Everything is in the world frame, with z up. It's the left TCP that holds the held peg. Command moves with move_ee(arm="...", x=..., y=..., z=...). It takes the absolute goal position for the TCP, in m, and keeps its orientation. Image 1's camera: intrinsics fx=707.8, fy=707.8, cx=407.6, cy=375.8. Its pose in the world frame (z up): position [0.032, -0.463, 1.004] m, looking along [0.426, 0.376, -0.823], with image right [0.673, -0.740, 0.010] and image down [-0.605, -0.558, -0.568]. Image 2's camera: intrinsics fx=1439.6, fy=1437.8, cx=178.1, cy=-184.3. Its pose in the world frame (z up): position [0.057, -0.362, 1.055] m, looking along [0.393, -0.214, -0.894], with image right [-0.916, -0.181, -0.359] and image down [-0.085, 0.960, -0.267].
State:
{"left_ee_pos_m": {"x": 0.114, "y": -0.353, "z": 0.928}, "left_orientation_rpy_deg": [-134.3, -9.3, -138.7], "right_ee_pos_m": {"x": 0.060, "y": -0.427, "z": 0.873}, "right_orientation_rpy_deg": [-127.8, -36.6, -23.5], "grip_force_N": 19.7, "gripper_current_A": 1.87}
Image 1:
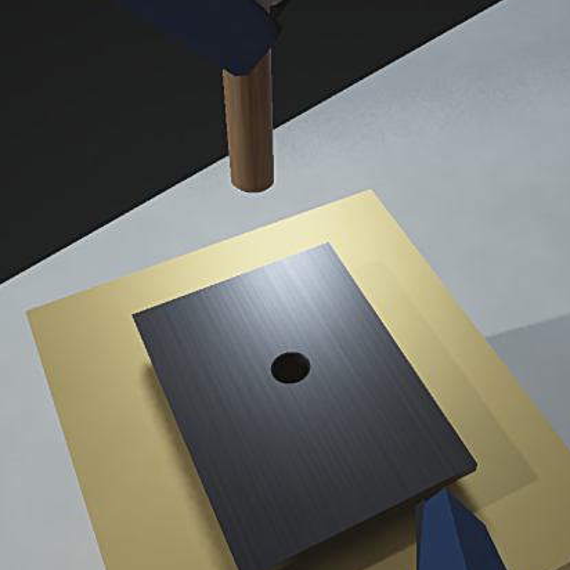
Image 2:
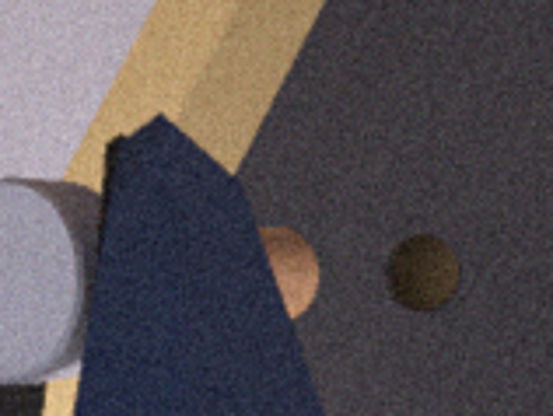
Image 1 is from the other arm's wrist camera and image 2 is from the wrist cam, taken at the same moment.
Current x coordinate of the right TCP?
0.060 m

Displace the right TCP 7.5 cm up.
move_ee(arm="right", x=0.060, y=-0.427, z=0.948)
